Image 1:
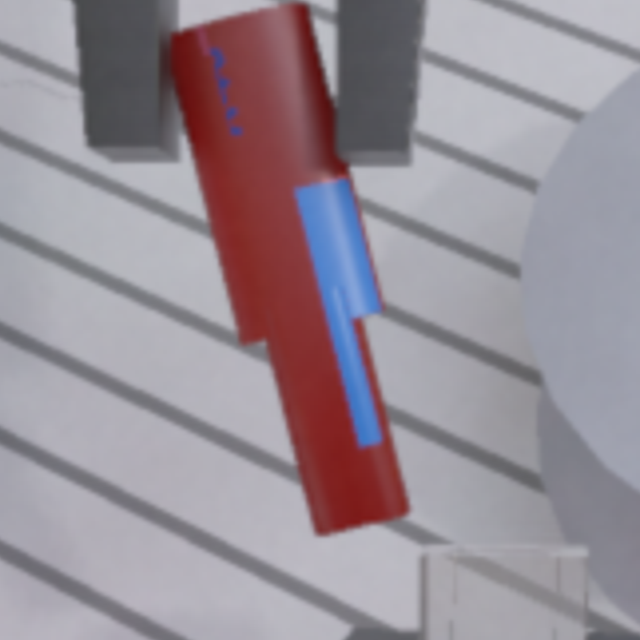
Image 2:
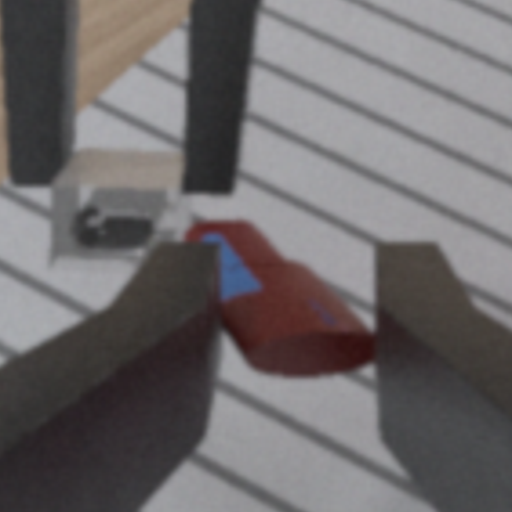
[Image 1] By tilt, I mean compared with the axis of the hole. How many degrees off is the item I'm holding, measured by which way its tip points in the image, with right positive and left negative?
15°
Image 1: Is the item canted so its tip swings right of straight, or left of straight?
Right
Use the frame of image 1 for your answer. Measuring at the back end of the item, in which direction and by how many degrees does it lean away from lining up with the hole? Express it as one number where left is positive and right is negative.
+15°
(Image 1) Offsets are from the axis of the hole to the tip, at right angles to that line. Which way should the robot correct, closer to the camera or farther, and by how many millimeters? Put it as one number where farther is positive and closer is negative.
-0.7 mm
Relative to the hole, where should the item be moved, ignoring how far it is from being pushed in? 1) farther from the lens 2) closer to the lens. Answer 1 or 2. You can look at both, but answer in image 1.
2
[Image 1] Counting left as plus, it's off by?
13.0 mm
